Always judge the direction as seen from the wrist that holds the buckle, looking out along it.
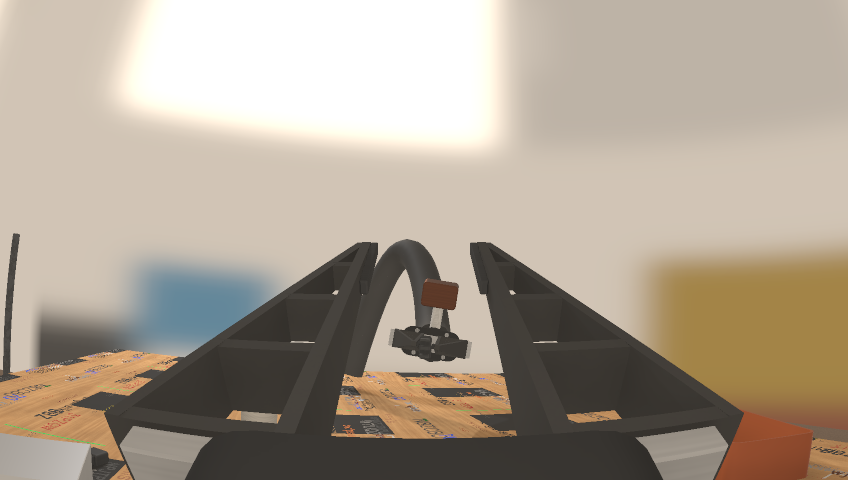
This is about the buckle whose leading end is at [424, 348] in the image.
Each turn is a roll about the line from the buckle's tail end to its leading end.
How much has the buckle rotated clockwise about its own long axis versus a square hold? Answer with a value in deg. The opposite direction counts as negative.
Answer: +6
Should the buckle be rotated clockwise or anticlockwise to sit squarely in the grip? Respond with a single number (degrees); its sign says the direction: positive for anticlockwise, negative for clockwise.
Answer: +6
